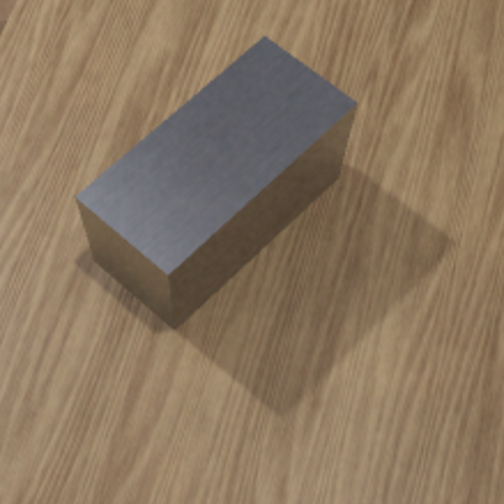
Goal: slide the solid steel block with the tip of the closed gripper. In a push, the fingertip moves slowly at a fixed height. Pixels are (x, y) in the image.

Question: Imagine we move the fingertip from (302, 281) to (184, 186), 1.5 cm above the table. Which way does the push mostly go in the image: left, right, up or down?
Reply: left

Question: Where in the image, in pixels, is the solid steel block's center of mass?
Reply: (218, 186)

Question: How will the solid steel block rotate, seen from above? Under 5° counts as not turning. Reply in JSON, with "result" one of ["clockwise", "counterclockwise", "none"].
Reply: {"result": "clockwise"}
